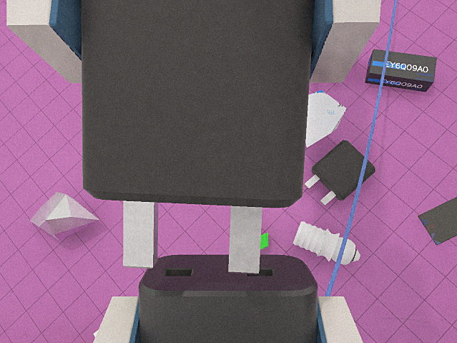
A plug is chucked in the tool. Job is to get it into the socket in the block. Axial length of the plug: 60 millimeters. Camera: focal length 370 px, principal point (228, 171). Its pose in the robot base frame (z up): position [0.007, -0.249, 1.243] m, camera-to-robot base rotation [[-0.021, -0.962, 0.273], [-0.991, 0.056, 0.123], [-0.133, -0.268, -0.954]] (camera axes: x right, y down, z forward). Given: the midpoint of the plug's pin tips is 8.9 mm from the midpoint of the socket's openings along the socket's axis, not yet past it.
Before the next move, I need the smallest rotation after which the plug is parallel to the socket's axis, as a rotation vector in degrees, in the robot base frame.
[-1, 0, 2]

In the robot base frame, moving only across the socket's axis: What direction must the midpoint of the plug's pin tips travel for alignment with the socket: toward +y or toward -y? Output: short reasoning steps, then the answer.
Move to the right ≈ 6.4 mm, along [0.00, -0.98, -0.19]
Move further from the camera ≈ 19.5 mm, along [0.39, 0.17, -0.90]
y: 6.4 × -0.98 + 19.5 × 0.17 = -3.0 mm
Answer: -y

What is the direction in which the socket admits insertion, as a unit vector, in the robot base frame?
[-0.92, 0.07, -0.38]

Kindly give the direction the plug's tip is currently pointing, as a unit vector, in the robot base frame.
[-0.92, 0.11, -0.37]

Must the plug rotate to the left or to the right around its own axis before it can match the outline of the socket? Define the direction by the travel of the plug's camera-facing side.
right

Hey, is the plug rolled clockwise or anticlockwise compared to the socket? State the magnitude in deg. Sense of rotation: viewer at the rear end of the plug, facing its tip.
3 deg clockwise

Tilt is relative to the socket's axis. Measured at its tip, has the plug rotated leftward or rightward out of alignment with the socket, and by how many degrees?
Leftward, 2°

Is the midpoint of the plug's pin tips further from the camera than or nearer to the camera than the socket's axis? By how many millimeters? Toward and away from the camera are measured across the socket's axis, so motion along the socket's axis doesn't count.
19.5 mm nearer

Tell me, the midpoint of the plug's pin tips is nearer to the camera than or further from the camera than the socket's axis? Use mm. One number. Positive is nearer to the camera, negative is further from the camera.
19.5

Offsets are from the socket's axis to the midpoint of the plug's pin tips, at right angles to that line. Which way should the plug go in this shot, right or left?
It should go right.

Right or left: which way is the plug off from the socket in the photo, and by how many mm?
Left, 6.4 mm

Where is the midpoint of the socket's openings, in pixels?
(218, 271)

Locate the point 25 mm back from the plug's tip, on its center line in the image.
(195, 150)

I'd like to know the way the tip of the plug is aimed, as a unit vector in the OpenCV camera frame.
[-0.04, 0.99, 0.12]

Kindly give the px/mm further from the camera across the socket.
1.5

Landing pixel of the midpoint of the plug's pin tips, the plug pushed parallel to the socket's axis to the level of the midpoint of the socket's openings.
(192, 308)

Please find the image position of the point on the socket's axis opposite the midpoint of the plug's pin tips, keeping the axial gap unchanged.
(218, 239)
